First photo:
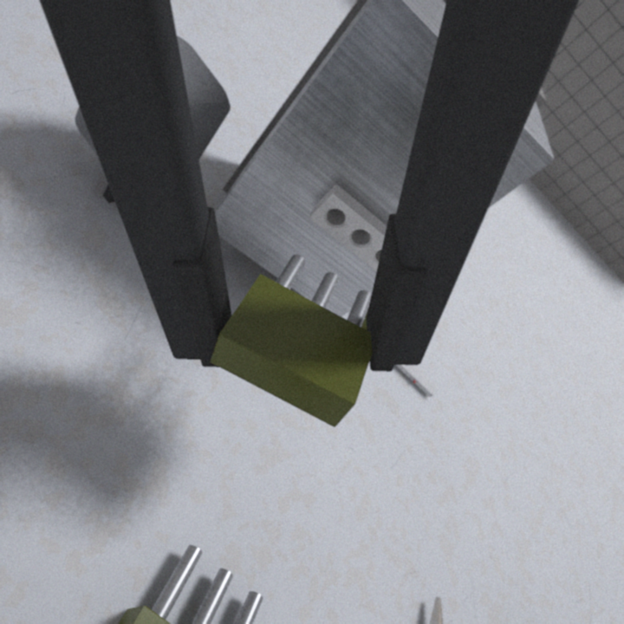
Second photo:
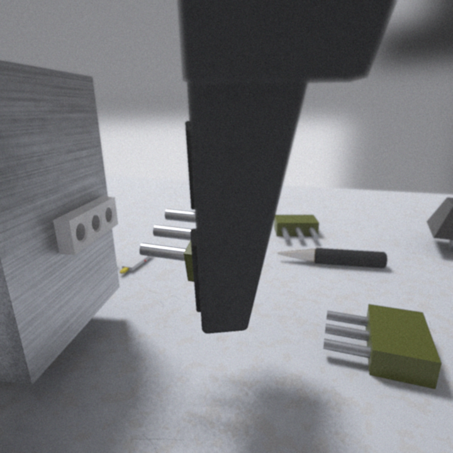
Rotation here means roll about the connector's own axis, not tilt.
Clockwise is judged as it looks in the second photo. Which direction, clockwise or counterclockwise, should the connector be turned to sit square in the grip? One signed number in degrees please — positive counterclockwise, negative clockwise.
19
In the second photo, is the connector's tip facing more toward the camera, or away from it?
away
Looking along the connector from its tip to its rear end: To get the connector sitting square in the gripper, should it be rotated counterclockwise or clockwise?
clockwise
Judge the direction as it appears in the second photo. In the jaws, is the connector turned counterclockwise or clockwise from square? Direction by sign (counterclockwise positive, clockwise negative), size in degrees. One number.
-19
